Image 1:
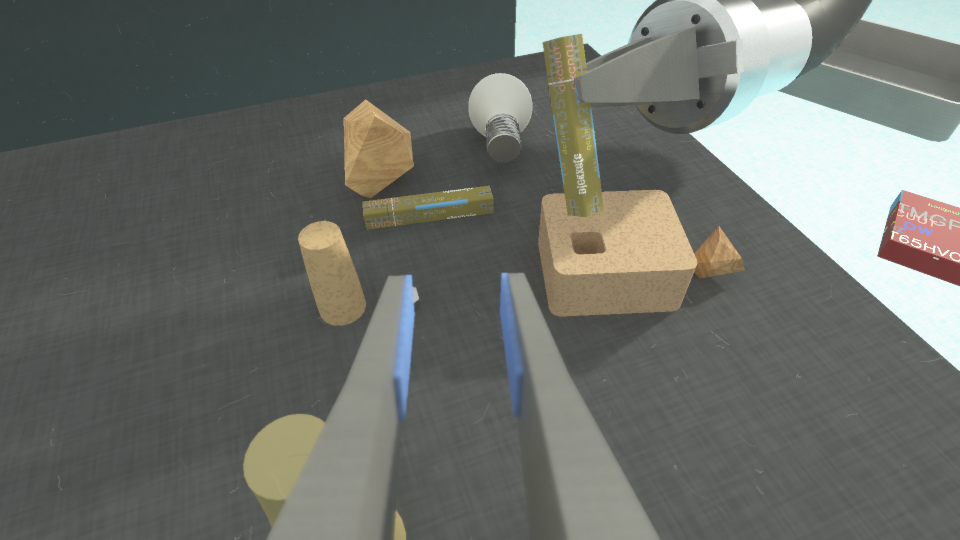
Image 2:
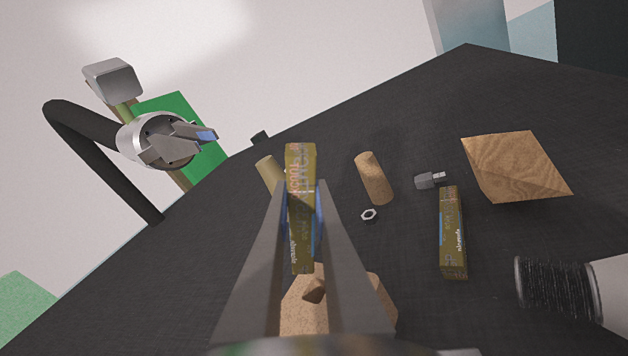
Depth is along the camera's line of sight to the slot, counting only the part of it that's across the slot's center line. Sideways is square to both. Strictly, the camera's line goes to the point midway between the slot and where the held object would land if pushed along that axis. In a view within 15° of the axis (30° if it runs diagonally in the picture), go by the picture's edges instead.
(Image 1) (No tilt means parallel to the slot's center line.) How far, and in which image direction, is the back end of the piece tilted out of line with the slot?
17° to the left

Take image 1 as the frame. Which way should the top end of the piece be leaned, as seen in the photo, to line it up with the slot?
Right

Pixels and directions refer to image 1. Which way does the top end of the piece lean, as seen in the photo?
Left

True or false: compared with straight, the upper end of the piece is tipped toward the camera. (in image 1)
False

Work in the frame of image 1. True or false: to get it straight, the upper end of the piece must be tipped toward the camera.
True

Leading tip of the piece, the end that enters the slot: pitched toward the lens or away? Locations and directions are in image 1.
Toward the lens

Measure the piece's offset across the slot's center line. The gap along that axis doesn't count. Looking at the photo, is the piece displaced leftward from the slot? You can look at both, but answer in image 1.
Yes

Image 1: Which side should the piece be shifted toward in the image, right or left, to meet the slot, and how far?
Right, 3.9 mm
